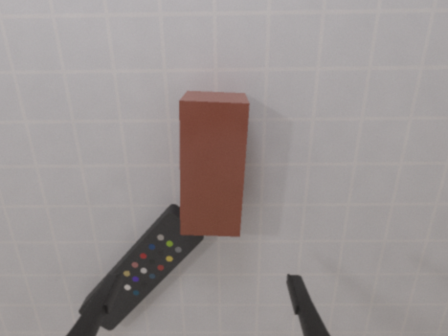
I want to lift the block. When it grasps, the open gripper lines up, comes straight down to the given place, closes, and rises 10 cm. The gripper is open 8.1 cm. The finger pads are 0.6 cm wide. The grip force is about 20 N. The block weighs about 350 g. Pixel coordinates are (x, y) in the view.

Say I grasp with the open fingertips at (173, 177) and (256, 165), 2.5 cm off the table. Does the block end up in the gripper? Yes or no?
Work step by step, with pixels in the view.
Way in: clear.
The fingers overlap it by 3.2 cm from their tips.
Width at the pads: 5.6 cm
Once gripped, the pads press on it about 10° from head-on.
Weight: about 350 g
Center of mass: (213, 162), 1.1 cm horizontally from the middle of where it's gripped
The pads can hold that.
Answer: Yes
